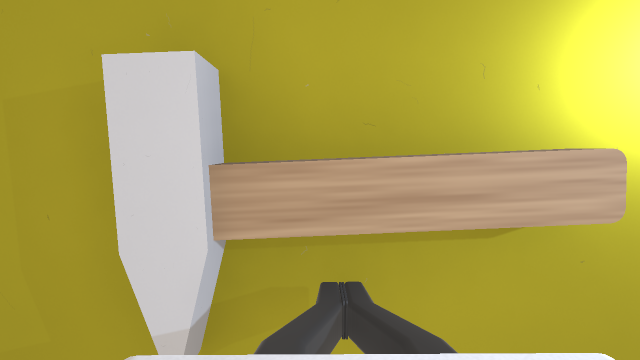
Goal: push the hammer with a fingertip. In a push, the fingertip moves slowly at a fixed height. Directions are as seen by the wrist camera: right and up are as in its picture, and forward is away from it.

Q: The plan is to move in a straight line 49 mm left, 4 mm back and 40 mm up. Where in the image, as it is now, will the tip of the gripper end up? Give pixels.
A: (211, 195)

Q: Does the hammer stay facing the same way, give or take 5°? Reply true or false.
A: false
